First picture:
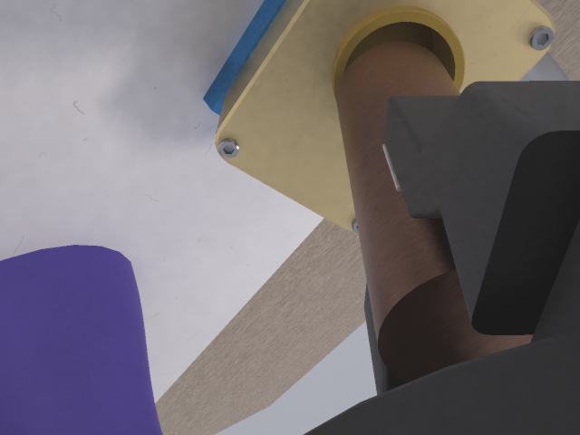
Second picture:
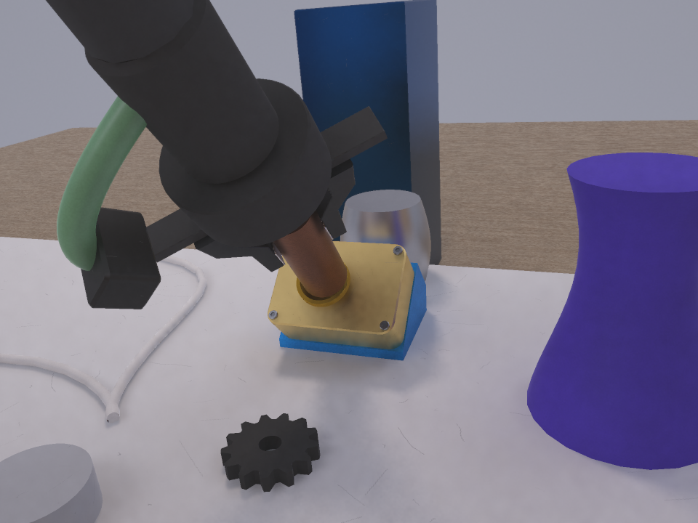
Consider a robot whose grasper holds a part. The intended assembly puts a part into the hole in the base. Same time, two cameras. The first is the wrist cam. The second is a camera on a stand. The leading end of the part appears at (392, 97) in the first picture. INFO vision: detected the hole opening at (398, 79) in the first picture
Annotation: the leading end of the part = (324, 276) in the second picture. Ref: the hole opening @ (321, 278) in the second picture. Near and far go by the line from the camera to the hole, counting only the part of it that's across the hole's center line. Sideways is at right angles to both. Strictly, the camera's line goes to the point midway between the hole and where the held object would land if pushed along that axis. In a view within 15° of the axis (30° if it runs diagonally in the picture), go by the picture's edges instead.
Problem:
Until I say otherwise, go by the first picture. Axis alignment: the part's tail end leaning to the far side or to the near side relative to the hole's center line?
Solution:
far side
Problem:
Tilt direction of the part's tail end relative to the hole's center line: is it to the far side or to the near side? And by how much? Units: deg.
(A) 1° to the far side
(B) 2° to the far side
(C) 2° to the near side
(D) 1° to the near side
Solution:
B
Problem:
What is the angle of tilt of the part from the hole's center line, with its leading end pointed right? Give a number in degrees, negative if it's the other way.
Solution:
1
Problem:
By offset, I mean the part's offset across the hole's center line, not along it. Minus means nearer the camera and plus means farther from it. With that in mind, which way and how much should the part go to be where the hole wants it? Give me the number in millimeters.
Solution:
-1.4 mm
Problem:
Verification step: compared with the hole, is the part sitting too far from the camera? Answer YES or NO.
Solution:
YES
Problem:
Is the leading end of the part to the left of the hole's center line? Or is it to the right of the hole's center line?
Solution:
left
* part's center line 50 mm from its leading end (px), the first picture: (435, 215)
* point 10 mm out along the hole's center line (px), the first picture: (405, 93)
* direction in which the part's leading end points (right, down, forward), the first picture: [-0.01, -0.62, 0.78]
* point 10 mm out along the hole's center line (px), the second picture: (317, 272)
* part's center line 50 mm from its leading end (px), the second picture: (301, 237)
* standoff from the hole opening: 5.3 mm
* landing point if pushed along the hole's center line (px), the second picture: (327, 279)
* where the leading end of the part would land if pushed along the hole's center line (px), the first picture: (389, 89)
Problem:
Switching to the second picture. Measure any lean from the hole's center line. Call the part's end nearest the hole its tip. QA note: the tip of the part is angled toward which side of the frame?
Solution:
Left
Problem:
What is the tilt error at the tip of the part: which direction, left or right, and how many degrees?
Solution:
Left, 2°
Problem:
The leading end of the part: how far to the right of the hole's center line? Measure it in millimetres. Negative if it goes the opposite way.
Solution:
2.4
